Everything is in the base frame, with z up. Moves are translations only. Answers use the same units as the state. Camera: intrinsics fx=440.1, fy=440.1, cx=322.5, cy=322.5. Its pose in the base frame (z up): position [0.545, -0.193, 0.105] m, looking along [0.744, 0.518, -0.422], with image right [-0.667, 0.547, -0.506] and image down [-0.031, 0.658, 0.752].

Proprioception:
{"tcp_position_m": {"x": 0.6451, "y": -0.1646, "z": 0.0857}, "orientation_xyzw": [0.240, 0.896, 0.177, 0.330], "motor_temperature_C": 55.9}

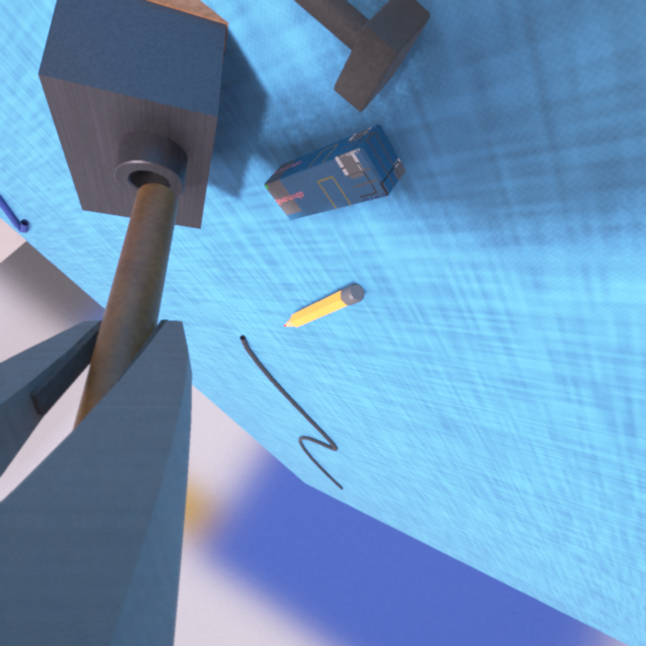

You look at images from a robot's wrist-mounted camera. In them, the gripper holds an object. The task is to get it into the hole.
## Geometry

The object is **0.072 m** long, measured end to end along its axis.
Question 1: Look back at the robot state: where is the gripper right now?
{"x": 0.6451, "y": -0.1646, "z": 0.0857}
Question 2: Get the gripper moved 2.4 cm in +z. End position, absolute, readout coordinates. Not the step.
{"x": 0.6451, "y": -0.1646, "z": 0.1097}
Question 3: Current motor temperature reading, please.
55.9 C
